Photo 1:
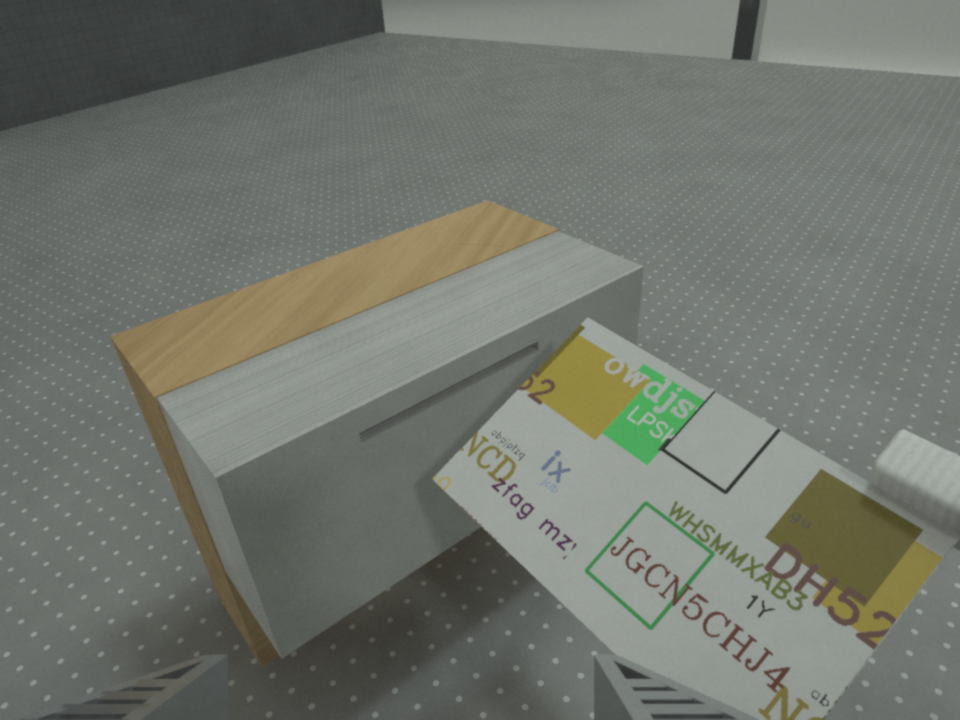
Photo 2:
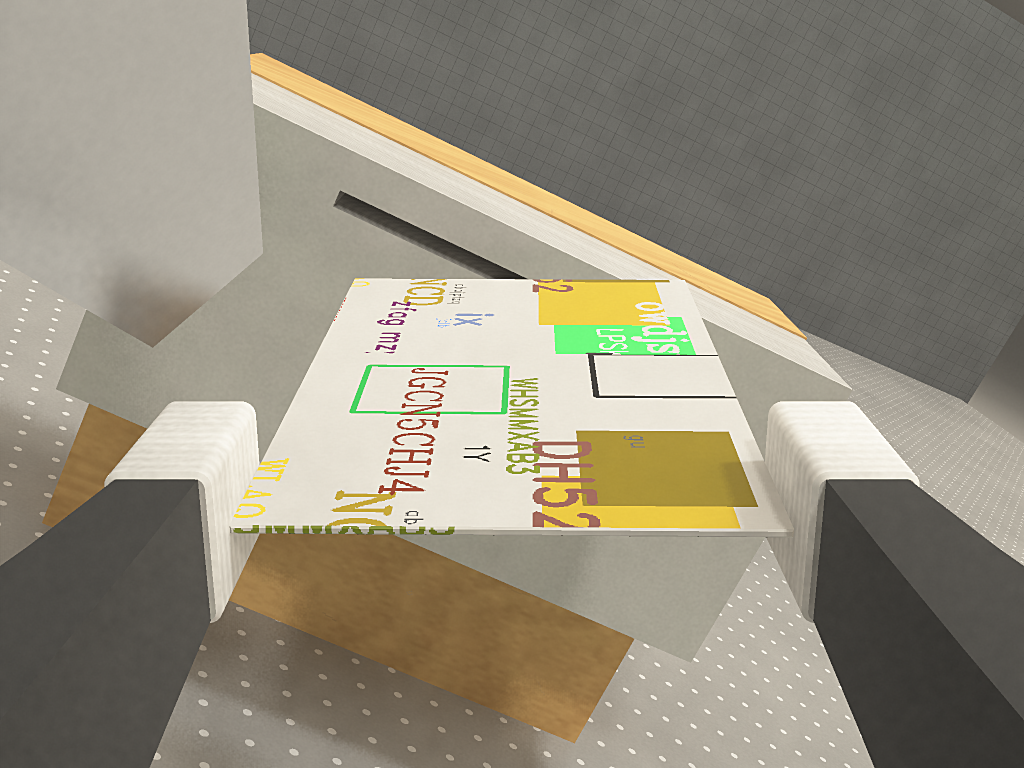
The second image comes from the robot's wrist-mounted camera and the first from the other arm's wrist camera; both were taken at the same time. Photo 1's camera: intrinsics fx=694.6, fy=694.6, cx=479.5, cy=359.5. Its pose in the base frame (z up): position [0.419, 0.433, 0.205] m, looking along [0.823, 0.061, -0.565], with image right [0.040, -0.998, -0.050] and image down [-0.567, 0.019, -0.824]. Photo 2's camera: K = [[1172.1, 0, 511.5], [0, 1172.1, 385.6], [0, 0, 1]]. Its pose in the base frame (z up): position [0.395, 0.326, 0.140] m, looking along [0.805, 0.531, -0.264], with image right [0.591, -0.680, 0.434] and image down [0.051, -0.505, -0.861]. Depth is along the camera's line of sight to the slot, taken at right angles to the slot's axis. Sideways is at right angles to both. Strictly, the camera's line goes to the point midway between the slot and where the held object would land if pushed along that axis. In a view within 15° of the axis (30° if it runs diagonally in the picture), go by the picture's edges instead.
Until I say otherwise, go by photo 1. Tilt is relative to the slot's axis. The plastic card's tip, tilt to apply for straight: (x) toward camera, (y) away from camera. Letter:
y
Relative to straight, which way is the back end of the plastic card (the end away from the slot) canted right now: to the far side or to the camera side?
Far side
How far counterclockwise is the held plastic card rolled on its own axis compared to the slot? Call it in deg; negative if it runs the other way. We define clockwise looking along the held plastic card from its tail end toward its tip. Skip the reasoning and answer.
+26
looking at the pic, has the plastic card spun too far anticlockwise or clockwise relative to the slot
anticlockwise
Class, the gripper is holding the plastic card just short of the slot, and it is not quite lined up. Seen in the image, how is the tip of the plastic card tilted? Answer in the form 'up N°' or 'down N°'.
up 2°
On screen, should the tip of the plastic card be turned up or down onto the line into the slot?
down
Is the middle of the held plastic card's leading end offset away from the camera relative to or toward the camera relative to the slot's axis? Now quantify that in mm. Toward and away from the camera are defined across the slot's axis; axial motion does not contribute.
0.7 mm away
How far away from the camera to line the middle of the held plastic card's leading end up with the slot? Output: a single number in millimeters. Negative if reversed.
-0.7
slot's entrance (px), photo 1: (456, 388)
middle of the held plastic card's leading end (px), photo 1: (512, 396)
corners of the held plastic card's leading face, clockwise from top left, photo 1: (583, 320), (584, 323), (437, 475), (435, 474)
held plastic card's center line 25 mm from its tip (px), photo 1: (589, 454)
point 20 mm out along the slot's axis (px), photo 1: (509, 426)
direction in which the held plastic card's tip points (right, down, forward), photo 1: [-0.64, -0.47, 0.61]
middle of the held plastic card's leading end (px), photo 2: (519, 281)
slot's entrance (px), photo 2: (483, 267)
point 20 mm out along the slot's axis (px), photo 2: (481, 292)
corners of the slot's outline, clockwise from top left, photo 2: (340, 190), (628, 326), (620, 341), (332, 206)
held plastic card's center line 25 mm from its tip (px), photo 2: (517, 329)
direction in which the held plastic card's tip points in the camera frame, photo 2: [0.02, -0.36, 0.93]
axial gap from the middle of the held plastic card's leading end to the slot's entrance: 15.3 mm
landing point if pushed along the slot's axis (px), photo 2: (518, 263)
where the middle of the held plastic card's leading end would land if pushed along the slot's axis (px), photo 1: (472, 369)
